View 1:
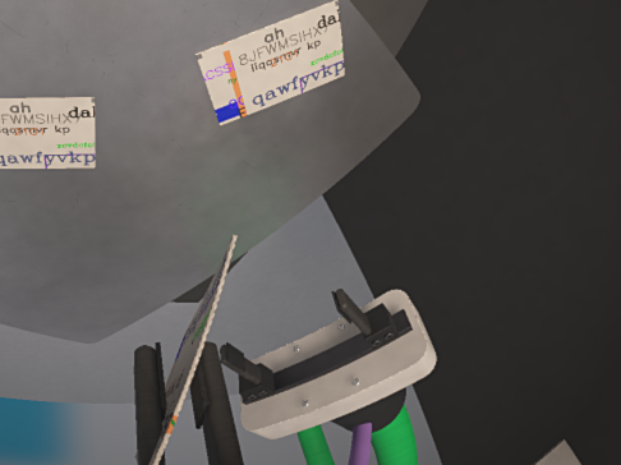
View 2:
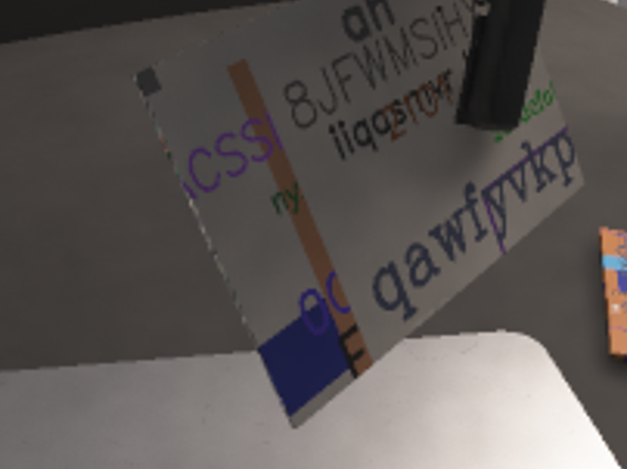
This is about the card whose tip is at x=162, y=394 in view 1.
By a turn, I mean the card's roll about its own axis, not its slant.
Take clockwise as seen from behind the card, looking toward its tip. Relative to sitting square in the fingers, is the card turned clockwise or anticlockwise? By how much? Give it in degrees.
23 degrees clockwise
